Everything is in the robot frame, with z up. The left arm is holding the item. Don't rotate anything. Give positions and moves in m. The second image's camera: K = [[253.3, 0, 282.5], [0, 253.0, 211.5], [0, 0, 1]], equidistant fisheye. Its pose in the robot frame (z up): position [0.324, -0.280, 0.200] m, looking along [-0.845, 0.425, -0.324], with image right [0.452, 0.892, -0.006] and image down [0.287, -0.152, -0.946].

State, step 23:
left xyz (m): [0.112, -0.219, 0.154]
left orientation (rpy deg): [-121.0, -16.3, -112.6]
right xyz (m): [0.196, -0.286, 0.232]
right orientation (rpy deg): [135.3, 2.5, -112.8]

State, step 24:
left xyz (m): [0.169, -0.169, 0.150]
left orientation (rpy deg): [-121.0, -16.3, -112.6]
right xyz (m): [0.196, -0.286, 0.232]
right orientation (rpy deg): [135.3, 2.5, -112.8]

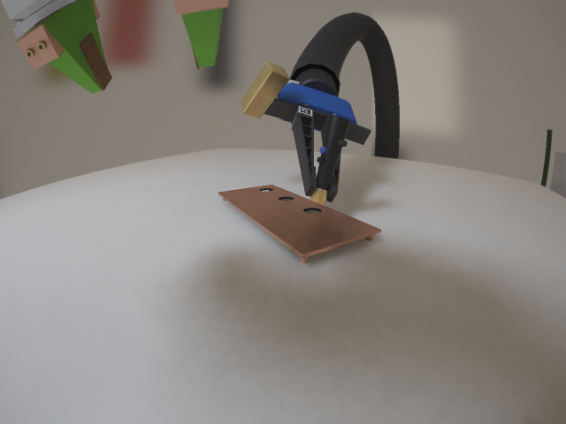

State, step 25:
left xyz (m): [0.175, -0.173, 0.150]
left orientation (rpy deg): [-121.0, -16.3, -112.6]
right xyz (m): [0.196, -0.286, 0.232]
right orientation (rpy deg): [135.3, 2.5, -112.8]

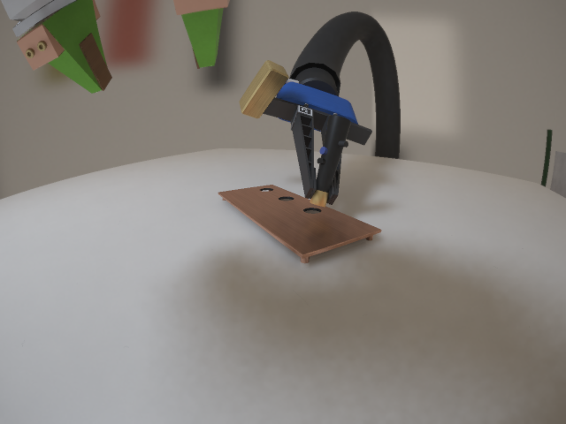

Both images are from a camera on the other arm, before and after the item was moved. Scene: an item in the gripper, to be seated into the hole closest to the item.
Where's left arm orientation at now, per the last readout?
[-121.0, -16.3, -112.6]
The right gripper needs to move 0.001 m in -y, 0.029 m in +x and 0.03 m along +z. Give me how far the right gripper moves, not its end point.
[0.029, -0.001, 0.030]
